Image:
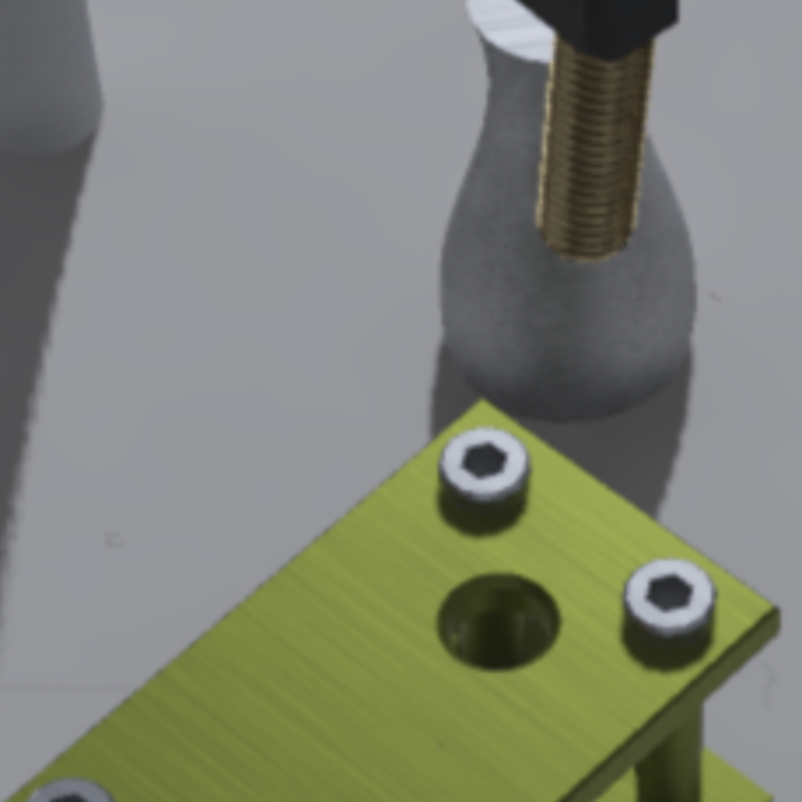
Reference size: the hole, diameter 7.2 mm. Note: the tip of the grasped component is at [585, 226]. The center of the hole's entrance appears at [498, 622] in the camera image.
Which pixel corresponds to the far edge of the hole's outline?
[497, 581]
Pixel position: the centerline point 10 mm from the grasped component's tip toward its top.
[596, 121]
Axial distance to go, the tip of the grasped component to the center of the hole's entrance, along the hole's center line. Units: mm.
45 mm
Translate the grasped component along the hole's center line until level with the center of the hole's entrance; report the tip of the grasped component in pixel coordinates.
[594, 664]
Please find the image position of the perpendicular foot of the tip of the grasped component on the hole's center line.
[475, 181]
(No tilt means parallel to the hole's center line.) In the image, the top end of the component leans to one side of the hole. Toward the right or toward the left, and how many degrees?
Toward the right, 4.2°
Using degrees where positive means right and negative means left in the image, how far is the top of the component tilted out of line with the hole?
4.2°
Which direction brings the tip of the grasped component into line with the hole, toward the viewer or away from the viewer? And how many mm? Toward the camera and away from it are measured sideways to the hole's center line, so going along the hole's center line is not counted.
4 mm away
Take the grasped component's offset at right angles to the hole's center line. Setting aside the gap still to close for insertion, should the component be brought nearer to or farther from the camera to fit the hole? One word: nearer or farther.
farther
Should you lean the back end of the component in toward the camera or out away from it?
away
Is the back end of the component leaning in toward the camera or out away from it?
toward
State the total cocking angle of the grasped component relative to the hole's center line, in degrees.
6.3
